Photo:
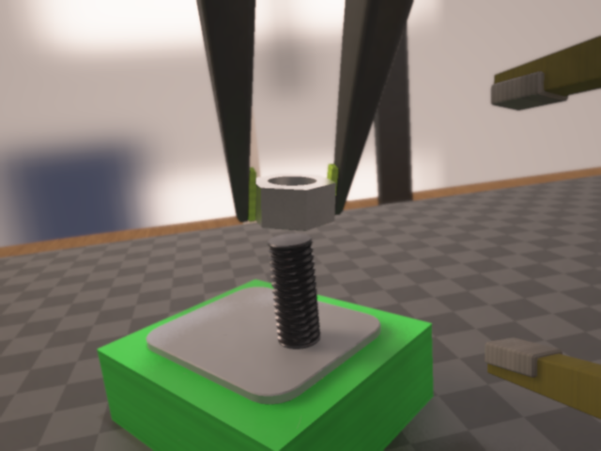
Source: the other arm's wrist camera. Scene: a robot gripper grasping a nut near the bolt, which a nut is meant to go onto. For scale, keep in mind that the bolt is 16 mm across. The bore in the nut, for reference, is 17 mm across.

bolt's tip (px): (289, 239)
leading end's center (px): (292, 219)
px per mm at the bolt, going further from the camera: 0.8
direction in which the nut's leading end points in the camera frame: [-0.01, 0.96, 0.29]
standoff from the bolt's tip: 5.5 mm
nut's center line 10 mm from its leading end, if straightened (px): (289, 190)
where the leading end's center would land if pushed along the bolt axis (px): (293, 234)
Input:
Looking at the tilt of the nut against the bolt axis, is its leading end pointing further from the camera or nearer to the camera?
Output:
further
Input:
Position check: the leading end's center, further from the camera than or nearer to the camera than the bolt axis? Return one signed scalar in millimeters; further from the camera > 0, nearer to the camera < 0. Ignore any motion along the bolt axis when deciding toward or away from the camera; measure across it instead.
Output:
5.7
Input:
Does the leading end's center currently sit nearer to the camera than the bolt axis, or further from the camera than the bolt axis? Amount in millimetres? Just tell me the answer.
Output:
further, 5.7 mm
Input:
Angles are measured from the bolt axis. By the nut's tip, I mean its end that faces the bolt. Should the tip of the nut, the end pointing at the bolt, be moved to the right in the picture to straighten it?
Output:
Yes
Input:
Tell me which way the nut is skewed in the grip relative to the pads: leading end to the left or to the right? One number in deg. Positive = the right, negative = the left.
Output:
0
